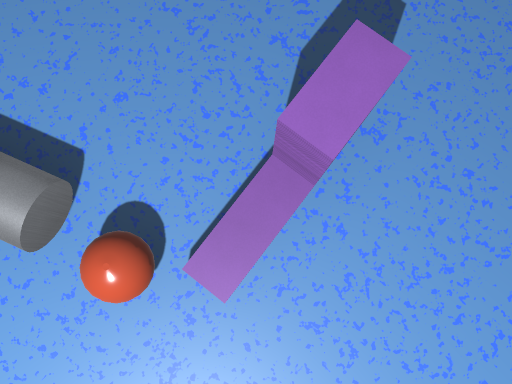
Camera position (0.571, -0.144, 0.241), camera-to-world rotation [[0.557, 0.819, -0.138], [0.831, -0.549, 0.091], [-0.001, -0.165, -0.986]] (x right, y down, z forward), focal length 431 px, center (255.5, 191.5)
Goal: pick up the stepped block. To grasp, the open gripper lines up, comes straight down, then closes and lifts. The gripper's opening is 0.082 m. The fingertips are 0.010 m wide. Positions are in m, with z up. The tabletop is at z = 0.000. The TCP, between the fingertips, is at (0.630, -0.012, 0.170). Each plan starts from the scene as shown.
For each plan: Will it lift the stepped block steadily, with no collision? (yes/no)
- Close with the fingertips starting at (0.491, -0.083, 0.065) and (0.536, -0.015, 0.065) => no
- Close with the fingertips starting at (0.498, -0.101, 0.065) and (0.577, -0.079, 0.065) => yes
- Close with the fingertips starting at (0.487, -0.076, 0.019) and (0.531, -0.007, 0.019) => no
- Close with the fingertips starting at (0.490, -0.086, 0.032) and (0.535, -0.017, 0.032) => no
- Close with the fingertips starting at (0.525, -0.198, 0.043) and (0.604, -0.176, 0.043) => no
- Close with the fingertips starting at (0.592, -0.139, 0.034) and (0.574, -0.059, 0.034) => no
